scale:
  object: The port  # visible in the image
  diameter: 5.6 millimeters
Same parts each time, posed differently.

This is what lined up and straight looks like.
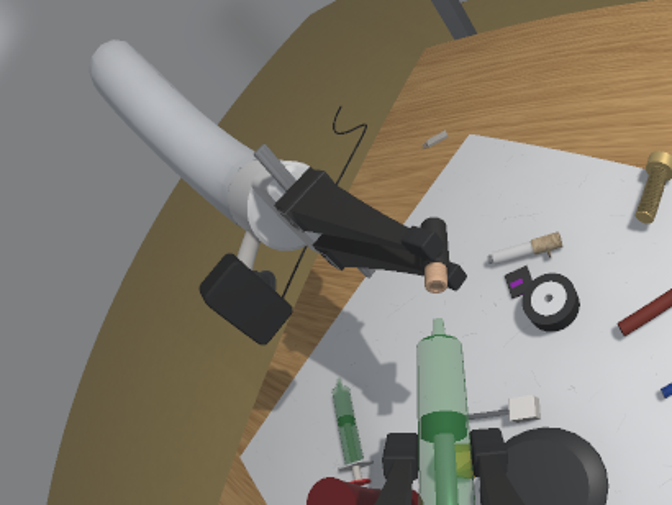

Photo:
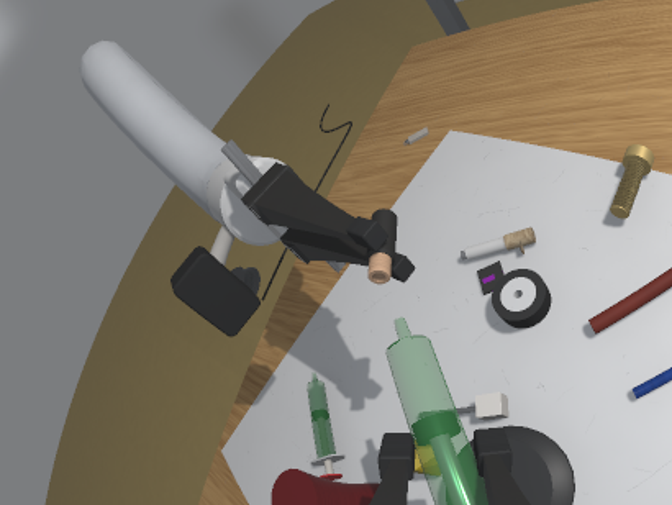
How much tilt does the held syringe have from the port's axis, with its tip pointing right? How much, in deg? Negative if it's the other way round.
-17
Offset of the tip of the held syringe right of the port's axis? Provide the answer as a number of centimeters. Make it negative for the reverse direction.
0.86
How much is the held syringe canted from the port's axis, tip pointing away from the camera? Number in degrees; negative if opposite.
-3
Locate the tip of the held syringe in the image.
[399, 320]
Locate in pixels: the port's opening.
[379, 277]
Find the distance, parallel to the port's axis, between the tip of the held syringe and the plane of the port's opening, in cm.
2.15 cm

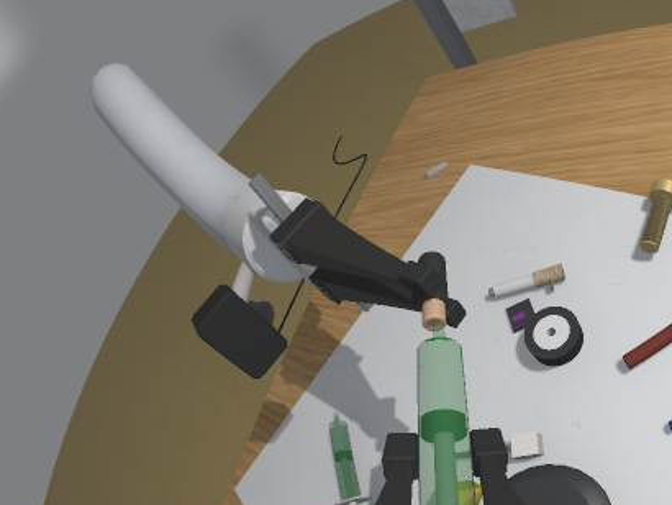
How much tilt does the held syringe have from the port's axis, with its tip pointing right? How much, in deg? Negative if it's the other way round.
0
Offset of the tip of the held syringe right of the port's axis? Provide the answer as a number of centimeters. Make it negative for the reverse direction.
0.15
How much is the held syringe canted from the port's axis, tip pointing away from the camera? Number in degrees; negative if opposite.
0
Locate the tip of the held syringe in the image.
[438, 326]
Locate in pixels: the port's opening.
[434, 324]
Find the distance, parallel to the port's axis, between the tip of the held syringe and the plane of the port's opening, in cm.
0.11 cm

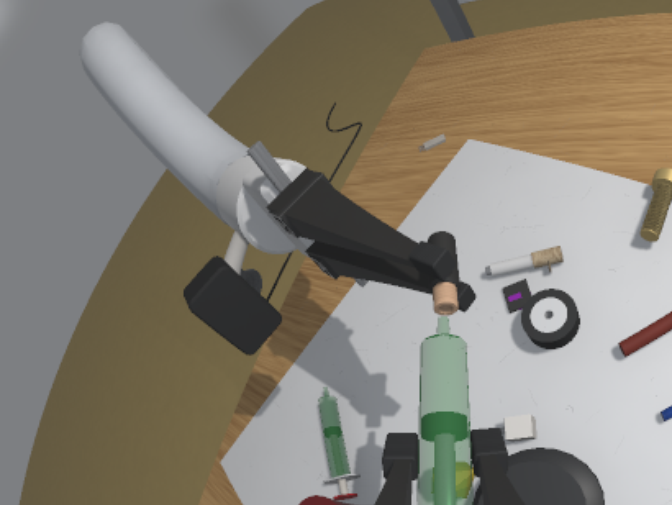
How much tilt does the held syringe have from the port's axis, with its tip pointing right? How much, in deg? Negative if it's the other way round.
2
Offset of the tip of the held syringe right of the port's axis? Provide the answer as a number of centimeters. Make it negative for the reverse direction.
-0.12
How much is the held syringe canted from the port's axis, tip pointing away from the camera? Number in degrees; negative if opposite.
-1
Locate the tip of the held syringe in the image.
[443, 319]
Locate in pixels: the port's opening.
[445, 309]
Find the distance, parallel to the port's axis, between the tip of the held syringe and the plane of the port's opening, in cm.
0.26 cm
